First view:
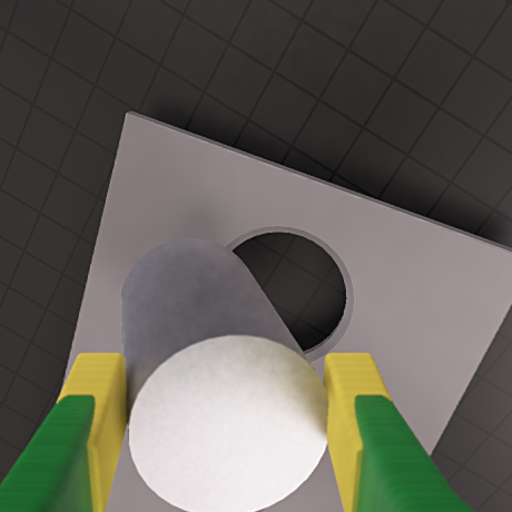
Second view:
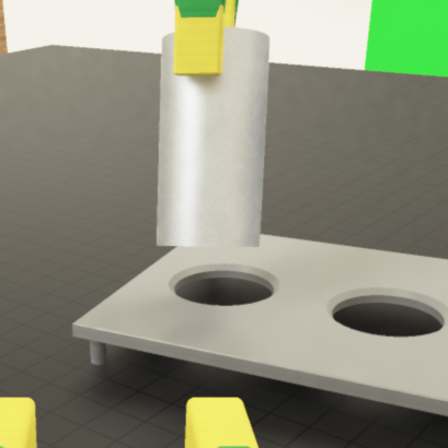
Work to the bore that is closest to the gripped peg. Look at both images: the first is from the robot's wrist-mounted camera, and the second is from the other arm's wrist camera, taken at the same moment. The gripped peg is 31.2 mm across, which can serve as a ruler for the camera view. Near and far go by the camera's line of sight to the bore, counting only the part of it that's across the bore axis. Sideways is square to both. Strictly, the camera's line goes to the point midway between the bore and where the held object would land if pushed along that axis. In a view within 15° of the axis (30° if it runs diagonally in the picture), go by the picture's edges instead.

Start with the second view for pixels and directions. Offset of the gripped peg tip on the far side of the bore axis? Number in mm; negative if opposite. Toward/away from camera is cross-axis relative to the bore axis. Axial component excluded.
-17.5

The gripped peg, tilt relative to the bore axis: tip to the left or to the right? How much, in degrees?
0.7° left

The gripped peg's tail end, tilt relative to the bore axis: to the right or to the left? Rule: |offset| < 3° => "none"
none

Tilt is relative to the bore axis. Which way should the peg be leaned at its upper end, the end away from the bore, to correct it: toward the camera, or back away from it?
Toward the camera
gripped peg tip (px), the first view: [189, 306]
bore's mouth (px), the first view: [278, 299]
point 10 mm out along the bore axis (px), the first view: [273, 313]
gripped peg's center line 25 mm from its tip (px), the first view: [203, 348]
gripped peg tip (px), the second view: [207, 246]
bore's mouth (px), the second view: [223, 283]
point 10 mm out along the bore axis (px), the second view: [224, 254]
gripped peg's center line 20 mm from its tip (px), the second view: [210, 178]
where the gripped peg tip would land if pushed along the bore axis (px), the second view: [206, 304]
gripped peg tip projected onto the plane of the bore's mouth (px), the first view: [207, 280]
